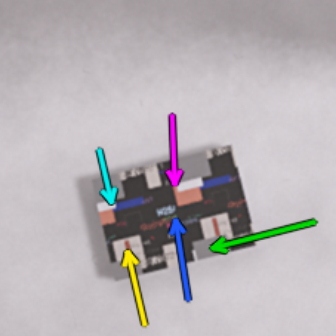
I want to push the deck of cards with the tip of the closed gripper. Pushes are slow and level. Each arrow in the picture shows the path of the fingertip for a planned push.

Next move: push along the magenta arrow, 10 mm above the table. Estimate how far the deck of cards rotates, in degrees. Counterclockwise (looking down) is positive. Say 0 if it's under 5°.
0
